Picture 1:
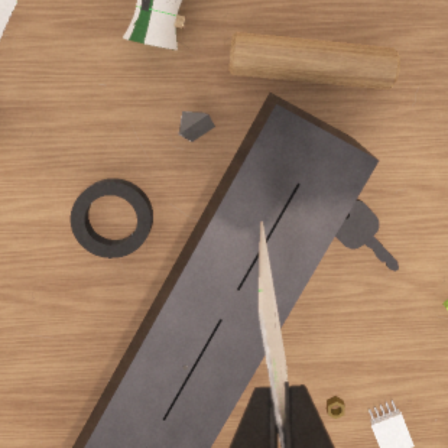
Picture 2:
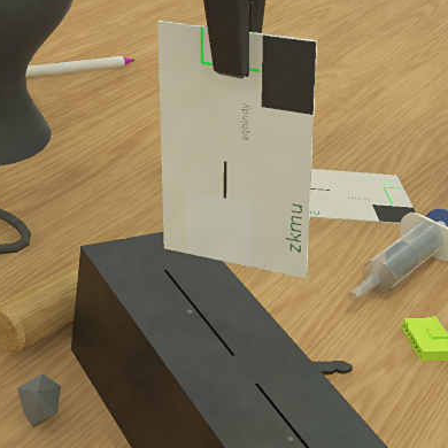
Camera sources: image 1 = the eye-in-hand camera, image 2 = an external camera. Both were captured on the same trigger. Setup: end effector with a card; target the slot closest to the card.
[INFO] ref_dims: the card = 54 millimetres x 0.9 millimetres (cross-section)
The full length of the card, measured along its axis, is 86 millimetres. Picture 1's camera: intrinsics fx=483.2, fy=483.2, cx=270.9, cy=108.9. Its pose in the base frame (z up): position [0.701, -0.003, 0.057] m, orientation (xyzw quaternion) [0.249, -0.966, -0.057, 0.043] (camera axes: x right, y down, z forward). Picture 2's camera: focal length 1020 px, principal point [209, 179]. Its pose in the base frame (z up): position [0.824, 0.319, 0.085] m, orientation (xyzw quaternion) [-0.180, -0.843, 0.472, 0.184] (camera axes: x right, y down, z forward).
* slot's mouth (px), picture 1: [268, 237]
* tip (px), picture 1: [273, 291]
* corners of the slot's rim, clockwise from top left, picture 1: [296, 185], [299, 186], [240, 288], [237, 287]
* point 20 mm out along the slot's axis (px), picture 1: [270, 257]
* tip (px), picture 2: [233, 262]
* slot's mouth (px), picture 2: [197, 310]
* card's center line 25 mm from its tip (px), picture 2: [234, 200]
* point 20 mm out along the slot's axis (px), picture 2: [205, 266]
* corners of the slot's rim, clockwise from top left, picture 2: [165, 271], [167, 271], [233, 353], [230, 354]
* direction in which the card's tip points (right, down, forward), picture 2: [0.00, 0.89, 0.45]
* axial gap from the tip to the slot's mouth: 26 mm
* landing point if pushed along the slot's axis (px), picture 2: [222, 321]
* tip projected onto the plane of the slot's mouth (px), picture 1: [269, 260]

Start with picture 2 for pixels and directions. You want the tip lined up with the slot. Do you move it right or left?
left

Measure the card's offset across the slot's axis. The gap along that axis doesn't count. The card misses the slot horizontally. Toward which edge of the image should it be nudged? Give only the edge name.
left

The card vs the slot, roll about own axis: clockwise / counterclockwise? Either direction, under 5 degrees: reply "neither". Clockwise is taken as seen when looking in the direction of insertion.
counterclockwise

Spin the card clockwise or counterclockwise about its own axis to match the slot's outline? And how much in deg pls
38 degrees clockwise

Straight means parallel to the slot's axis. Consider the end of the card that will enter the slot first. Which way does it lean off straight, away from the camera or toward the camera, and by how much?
Toward the camera, 2°

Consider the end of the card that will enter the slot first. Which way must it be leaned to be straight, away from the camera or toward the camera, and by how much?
Away from the camera, 2°

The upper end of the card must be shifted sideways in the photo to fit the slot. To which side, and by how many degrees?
Right, 9°

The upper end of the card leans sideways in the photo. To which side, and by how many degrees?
Left, 9°

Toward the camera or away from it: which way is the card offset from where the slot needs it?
Toward

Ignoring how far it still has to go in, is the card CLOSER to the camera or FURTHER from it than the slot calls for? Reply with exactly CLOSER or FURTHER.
CLOSER

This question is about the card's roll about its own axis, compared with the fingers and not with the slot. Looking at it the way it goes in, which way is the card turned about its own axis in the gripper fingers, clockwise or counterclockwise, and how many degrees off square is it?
6° counterclockwise

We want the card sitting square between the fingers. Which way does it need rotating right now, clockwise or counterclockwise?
It needs rotating clockwise, by 6°.
